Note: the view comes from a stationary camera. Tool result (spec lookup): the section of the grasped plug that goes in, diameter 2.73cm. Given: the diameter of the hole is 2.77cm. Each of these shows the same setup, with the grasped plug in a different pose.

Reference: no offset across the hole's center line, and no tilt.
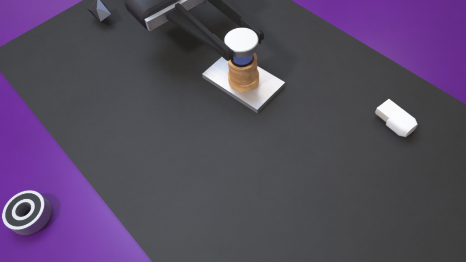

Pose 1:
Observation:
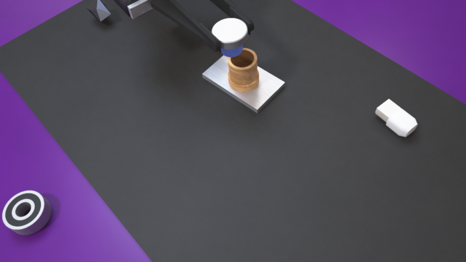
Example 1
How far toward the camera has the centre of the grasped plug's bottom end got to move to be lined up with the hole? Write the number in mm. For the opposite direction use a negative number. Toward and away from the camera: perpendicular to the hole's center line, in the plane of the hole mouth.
-9.4
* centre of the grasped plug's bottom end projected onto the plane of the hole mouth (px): (233, 65)

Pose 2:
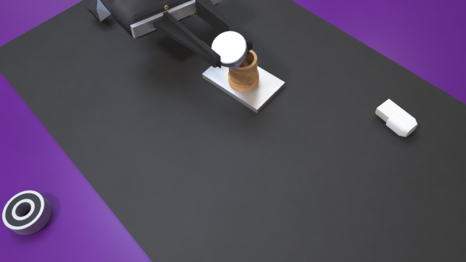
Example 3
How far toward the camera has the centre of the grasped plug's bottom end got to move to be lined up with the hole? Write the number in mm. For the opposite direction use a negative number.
-11.0
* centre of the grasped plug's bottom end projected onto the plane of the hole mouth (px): (233, 66)

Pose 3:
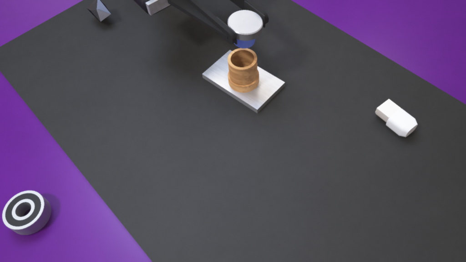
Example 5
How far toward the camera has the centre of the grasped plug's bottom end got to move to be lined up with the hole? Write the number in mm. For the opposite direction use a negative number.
6.1
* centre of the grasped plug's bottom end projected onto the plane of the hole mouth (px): (244, 54)

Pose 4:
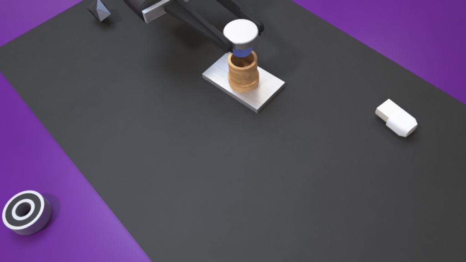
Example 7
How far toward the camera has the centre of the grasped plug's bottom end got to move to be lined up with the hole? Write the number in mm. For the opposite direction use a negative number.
-0.1
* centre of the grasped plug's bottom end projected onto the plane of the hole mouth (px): (242, 58)

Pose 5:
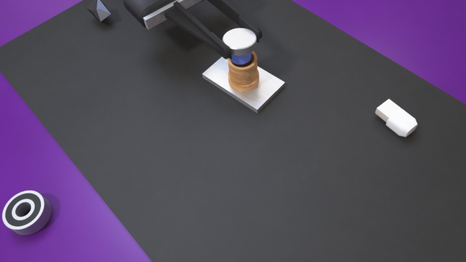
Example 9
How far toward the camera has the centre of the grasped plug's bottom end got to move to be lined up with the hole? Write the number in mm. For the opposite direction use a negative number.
-0.1
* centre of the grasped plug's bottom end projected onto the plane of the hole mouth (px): (240, 58)

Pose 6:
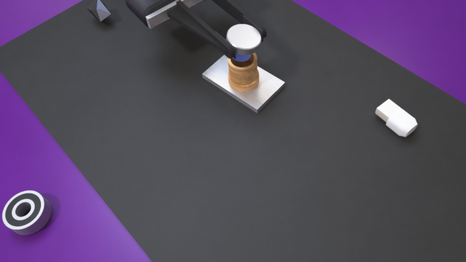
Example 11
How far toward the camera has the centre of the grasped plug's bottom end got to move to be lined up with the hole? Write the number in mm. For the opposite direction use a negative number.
-1.5
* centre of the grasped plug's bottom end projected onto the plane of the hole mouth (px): (241, 59)

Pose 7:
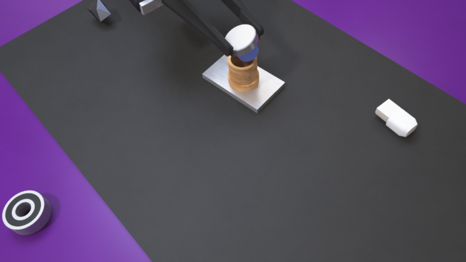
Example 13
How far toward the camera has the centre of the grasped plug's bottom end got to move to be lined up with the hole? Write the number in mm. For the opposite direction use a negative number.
0.2
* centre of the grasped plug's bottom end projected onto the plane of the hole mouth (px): (249, 58)
